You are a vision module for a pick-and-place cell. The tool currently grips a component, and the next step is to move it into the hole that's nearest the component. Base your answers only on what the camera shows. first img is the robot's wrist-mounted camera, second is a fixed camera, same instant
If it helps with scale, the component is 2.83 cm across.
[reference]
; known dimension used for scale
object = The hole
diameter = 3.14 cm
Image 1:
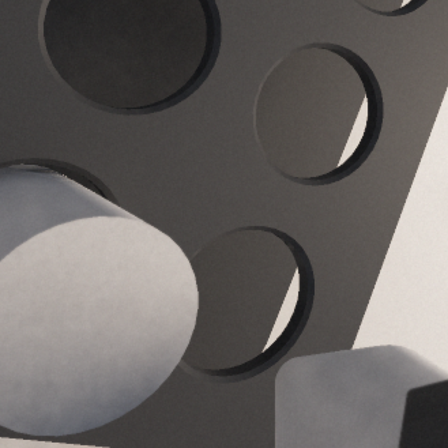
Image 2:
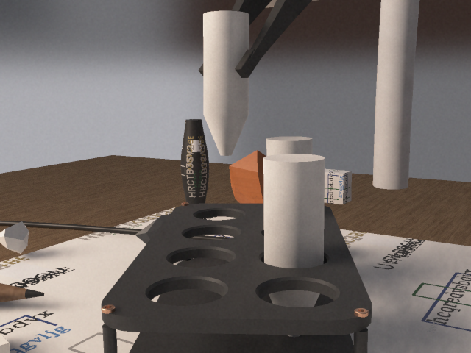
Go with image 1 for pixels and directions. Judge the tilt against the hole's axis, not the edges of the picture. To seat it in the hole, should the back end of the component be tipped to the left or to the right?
right

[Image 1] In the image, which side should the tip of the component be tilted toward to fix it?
Left

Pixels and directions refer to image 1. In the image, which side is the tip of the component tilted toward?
Right

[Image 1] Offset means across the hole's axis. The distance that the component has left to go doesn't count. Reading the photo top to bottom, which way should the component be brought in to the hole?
Toward the top

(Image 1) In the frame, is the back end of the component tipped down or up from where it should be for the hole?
down

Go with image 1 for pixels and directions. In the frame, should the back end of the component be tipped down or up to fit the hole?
up

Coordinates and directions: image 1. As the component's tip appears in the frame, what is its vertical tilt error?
Tip tilted up

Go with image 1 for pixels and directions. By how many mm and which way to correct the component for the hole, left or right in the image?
6.1 mm right

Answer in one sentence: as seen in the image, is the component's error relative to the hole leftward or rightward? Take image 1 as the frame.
Its error is leftward.
